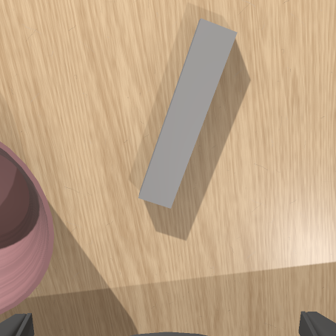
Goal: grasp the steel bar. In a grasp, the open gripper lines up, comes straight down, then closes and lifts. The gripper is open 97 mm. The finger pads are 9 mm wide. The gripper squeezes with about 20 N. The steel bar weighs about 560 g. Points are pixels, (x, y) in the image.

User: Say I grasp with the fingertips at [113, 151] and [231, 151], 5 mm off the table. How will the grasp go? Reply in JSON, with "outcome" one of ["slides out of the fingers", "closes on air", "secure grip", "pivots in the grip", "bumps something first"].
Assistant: {"outcome": "pivots in the grip"}
